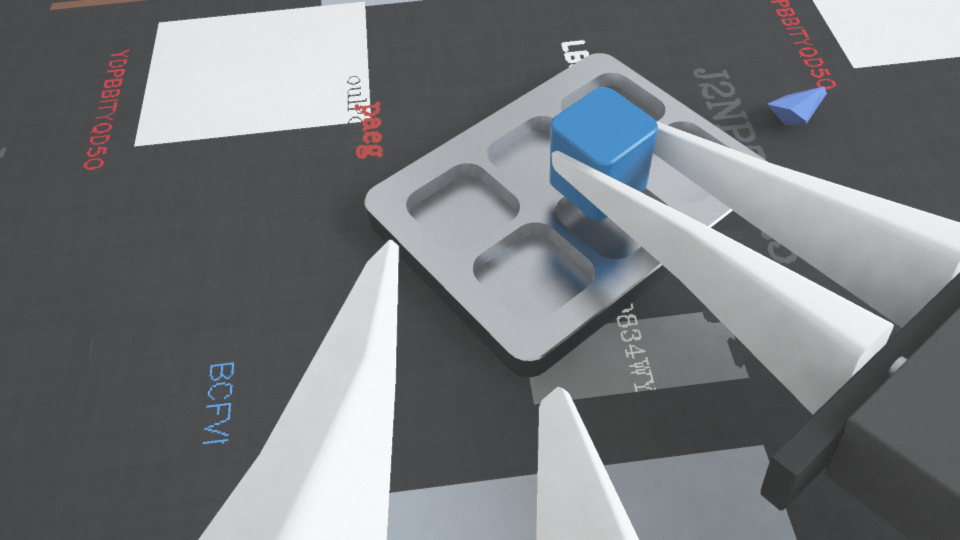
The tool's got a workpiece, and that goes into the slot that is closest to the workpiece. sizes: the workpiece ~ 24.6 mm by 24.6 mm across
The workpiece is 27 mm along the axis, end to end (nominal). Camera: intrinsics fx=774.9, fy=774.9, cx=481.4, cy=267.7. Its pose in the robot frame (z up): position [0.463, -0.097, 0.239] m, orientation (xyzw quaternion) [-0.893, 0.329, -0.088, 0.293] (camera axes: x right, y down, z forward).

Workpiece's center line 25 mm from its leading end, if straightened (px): (605, 125)
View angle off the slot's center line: 40°
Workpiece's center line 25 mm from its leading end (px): (603, 128)
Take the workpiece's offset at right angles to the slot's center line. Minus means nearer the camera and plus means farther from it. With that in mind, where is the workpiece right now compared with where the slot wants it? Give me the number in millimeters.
+4.7 mm
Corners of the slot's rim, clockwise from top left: (545, 209), (613, 162), (682, 215), (614, 267)
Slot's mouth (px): (613, 212)
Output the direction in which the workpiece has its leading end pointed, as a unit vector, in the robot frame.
[0.05, 0.01, -1.00]
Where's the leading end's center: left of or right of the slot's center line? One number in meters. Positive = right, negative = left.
-0.0063
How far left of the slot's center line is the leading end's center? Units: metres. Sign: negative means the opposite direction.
0.0063
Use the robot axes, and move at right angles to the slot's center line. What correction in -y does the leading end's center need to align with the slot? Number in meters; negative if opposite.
0.0078
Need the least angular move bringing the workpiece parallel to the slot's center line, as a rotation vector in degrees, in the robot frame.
[-1, 3, 0]
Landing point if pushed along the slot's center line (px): (595, 199)
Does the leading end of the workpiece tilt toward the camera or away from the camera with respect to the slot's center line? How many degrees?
Away, 3°
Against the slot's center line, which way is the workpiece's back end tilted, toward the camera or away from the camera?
Toward
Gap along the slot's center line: 0.0082 m
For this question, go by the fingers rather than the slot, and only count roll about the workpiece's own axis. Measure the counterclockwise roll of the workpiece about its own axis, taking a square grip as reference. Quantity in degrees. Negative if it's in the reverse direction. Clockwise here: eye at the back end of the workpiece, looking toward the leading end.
0
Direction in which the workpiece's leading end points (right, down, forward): [0.06, 0.55, 0.83]
